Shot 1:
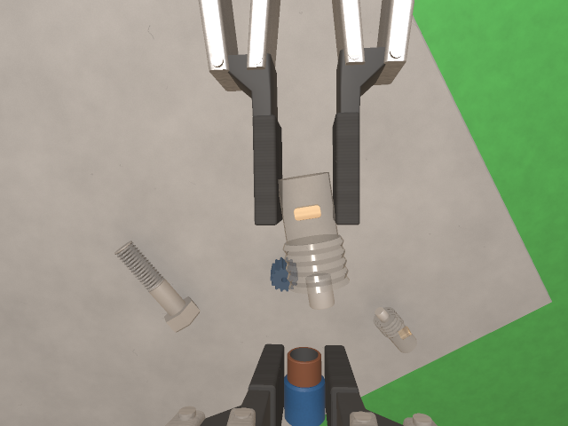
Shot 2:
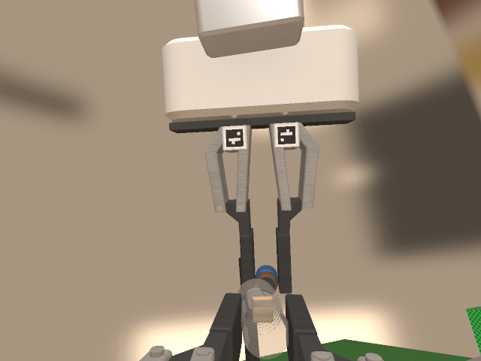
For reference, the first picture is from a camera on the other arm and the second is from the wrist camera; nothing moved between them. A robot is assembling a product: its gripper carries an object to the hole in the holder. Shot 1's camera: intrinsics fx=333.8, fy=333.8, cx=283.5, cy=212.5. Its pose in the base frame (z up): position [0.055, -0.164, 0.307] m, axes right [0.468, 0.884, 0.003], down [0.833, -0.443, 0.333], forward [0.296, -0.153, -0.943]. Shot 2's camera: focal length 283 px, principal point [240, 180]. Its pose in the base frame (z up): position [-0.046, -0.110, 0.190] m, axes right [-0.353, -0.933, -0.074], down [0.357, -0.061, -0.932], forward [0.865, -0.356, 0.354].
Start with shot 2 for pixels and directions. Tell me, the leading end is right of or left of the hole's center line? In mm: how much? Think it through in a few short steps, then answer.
Leading end at [254, 295], hole at [266, 285]
Gap along the axis ≈ 22.1 mm
Pushed straight in, it lands at [255, 285]
Its miss has a component of 11.0 px left
Scale that way ≈ 1.38 px/mm
Offset = 11.0 / 1.38 = 8.0 mm
Answer: Left, 8.0 mm
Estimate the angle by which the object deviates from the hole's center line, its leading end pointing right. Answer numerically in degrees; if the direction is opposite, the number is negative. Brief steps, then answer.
Leading end at [254, 295]
50 mm back along its center line: [265, 328]
If it were straight, that would be at [250, 329]
The difference has a component of 14.6 px right
At about 2.11 px/mm, that's 14.6 / 2.11 = 6.9 mm
Its tail end leans asin(6.9 / 50) = 8° that way, so its leading end points left
Answer: -8
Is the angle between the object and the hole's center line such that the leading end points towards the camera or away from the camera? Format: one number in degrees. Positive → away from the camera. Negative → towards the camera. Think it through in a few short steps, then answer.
If it were straight, the object would be seen about 18° from end-on
It's seen about 18° from end-on
Its tail end leans 18 - 18 = 0°
Answer: 0
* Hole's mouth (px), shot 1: [304, 354]
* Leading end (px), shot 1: [322, 305]
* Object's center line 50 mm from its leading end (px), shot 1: [304, 189]
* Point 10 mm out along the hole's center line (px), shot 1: [303, 331]
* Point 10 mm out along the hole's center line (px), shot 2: [266, 290]
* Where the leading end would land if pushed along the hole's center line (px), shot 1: [322, 355]
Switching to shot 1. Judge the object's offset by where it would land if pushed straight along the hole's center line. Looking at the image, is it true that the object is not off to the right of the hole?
No
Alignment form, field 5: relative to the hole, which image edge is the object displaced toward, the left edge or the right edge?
Right edge
